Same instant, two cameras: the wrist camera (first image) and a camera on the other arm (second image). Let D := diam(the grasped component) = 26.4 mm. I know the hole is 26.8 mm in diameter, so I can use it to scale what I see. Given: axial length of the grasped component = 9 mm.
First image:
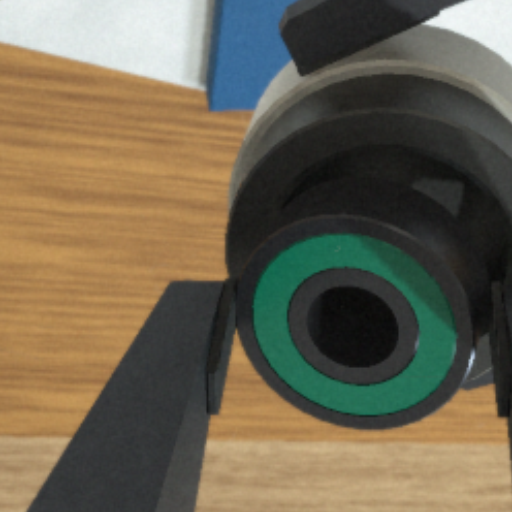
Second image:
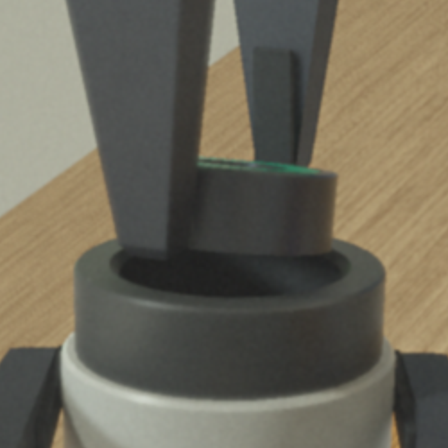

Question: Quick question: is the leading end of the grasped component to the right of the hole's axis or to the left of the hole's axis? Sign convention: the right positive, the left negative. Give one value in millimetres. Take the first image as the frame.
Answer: -1.4
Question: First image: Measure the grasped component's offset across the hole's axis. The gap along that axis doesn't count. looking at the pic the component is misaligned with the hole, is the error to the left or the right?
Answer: to the left
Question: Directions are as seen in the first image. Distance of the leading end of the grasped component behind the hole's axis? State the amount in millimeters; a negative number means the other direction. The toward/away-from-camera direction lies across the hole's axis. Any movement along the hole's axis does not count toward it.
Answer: 1.9
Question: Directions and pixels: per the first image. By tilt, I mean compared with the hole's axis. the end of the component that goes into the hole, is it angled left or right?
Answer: right
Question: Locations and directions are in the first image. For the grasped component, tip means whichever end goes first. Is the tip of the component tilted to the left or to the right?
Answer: The tip is tilted to the right.
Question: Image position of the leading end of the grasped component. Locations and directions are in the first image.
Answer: (373, 284)
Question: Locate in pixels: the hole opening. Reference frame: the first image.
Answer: (389, 261)
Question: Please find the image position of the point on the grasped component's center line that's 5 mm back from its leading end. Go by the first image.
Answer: (362, 306)
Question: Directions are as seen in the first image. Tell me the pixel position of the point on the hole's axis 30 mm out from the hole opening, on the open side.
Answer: (366, 421)
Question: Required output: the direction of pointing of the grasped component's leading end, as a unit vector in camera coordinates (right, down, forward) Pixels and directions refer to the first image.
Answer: [0.18, -0.39, 0.90]
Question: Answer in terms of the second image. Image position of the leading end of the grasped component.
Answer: (223, 238)
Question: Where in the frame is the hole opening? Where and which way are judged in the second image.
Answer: (230, 261)
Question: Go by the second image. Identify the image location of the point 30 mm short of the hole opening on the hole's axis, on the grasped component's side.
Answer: (234, 10)
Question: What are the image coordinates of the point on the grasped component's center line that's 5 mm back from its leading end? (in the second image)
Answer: (227, 198)
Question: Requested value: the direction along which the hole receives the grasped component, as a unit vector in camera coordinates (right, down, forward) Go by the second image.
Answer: [-0.02, 0.98, 0.21]
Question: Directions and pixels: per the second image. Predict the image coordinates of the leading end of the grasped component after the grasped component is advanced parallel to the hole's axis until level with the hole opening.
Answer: (223, 256)
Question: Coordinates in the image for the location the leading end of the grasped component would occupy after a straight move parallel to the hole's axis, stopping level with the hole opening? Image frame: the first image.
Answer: (374, 273)
